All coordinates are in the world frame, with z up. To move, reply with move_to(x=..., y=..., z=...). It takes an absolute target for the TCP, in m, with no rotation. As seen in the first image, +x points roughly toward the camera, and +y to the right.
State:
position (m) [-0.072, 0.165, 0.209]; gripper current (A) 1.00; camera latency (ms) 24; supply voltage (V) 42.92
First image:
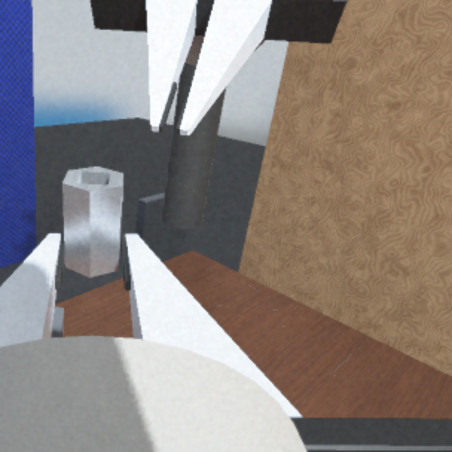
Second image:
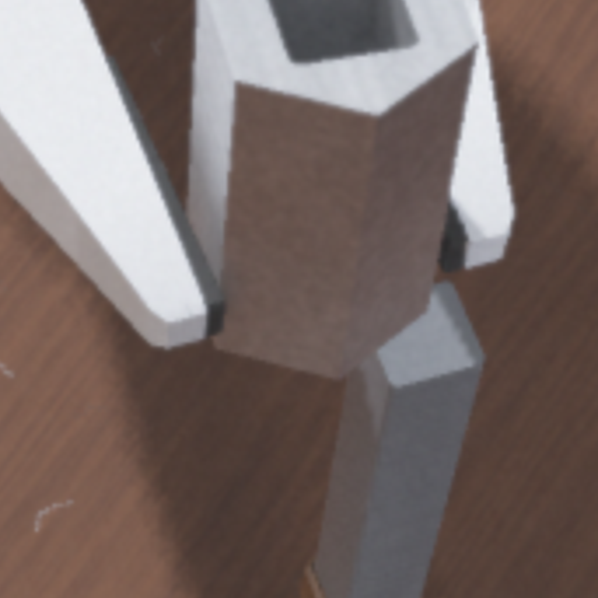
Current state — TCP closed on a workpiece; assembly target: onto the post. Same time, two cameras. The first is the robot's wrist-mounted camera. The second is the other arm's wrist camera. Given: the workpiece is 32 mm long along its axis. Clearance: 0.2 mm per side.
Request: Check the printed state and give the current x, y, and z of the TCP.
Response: [-0.072, 0.165, 0.209]
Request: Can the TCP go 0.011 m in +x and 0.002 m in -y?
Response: move_to(x=-0.061, y=0.163, z=0.209)
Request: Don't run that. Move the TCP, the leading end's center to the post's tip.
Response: move_to(x=-0.067, y=0.150, z=0.188)
